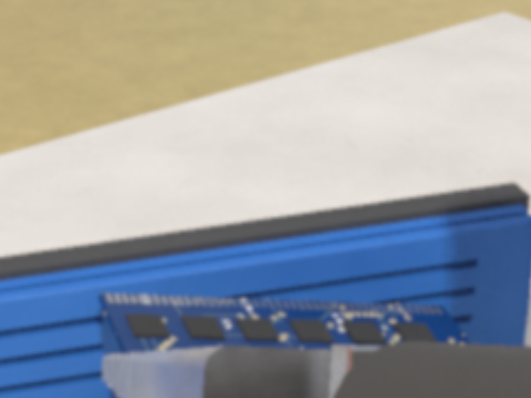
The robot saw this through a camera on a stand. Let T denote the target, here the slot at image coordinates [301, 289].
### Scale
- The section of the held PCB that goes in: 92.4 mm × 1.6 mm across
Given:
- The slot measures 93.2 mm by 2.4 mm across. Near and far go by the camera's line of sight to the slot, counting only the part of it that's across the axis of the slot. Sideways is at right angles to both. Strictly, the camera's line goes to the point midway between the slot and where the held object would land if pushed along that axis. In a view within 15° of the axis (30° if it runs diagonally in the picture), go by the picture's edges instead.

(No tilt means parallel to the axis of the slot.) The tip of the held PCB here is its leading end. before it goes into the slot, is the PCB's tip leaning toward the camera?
yes
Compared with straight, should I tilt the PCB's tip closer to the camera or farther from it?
Farther from the camera.
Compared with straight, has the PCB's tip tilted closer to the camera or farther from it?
Closer to the camera.
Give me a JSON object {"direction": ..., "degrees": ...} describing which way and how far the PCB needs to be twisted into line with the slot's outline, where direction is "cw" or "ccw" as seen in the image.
{"direction": "ccw", "degrees": 13}
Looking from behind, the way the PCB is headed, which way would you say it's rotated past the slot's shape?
Clockwise.
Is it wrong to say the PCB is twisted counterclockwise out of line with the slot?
Yes
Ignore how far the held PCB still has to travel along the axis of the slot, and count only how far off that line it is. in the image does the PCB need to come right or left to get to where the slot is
right
